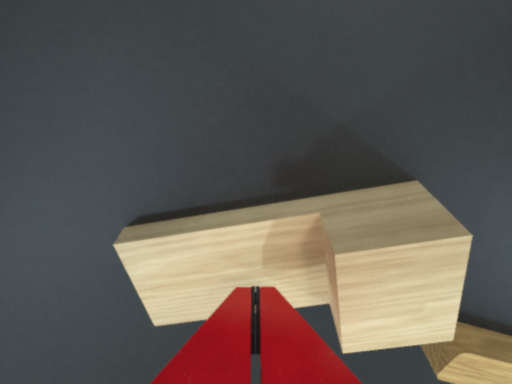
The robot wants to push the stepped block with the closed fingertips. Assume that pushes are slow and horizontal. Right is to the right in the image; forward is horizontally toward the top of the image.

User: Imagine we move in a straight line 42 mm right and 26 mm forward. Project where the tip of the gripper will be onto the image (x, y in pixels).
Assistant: (362, 246)

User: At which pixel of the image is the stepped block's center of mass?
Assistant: (315, 265)

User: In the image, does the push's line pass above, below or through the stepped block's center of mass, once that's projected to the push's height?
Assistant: Above it

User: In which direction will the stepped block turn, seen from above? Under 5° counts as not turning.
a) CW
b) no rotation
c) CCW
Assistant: a
